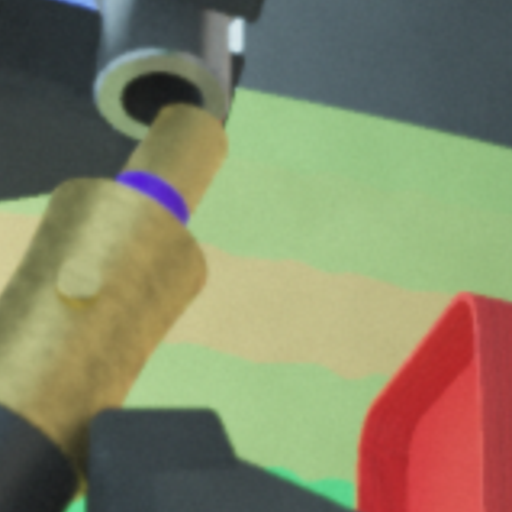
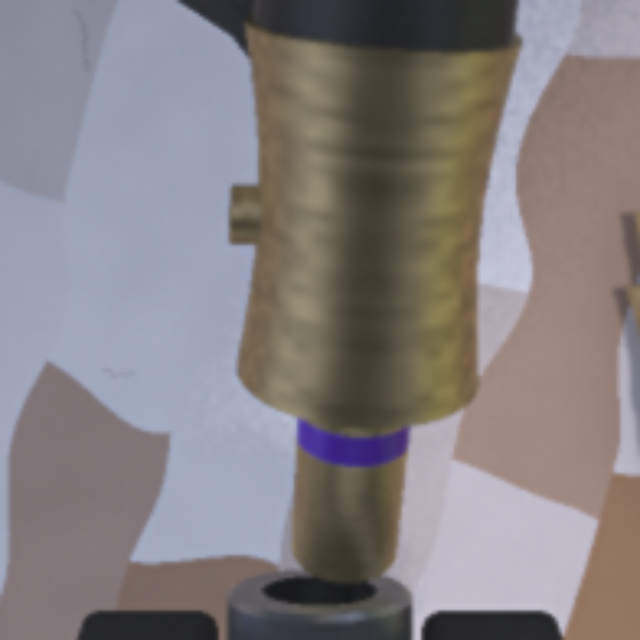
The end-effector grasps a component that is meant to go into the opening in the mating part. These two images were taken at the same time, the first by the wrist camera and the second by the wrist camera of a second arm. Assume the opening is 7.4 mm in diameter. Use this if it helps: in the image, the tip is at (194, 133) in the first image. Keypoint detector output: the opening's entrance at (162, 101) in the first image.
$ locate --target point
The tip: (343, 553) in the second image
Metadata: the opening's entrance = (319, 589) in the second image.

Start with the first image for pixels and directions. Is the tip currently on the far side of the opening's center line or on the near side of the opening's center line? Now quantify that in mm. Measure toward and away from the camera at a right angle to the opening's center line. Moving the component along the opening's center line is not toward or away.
Far side, 2.0 mm
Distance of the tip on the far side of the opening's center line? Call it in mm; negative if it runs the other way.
2.0
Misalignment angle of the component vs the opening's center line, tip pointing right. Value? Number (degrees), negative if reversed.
22.2
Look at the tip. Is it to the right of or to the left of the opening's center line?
Right
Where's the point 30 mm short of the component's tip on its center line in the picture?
(29, 399)
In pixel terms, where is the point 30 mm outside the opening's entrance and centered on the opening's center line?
(138, 402)
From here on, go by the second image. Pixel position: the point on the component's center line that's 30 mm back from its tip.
(378, 103)
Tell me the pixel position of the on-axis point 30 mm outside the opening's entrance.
(319, 112)
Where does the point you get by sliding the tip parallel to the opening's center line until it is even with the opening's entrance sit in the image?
(343, 577)
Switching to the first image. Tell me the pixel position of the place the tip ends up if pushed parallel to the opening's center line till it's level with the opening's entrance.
(194, 119)
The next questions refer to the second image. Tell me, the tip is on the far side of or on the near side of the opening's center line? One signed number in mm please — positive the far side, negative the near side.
3.3
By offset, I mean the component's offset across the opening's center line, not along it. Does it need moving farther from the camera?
No.
